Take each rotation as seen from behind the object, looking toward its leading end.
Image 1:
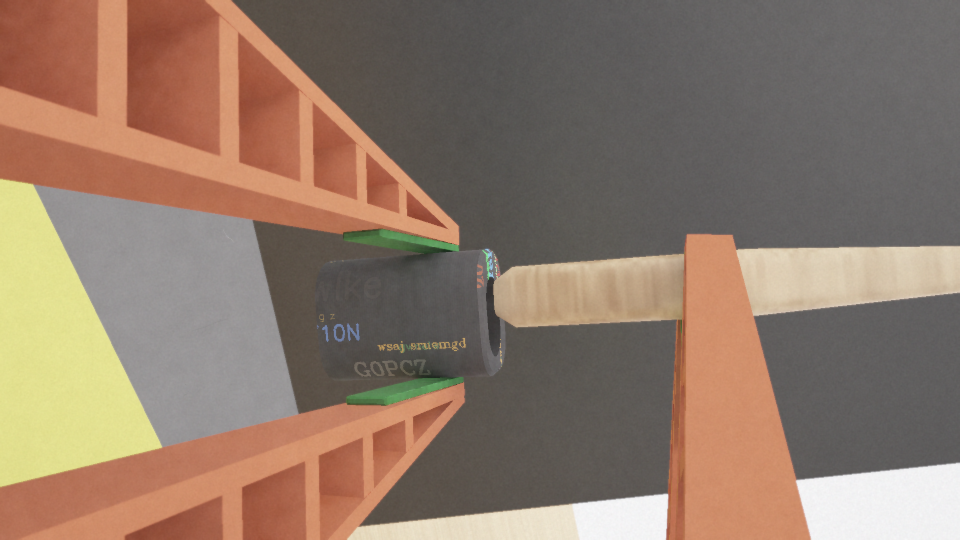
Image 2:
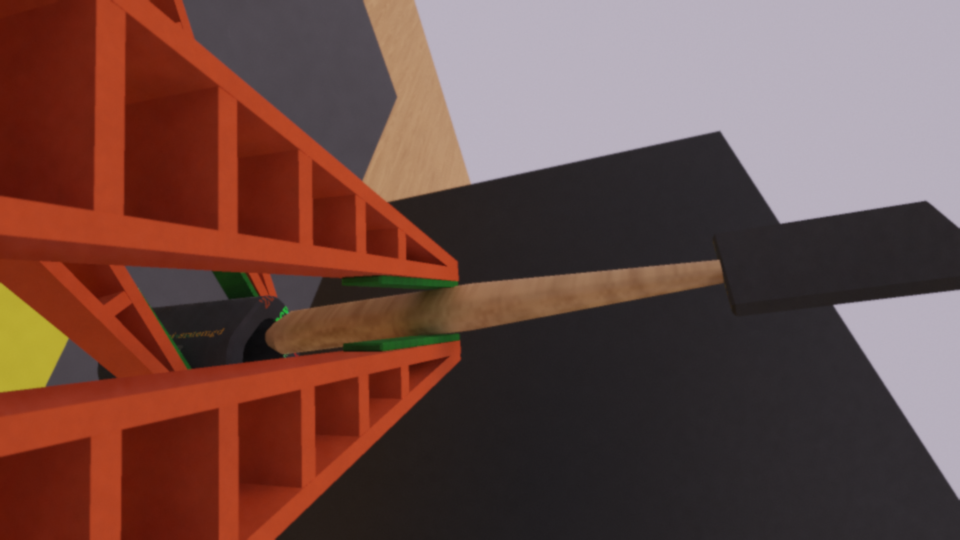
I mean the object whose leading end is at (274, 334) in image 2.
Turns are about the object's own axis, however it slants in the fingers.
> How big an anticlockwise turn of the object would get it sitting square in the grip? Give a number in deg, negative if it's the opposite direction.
-30
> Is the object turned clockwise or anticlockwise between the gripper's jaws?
anticlockwise
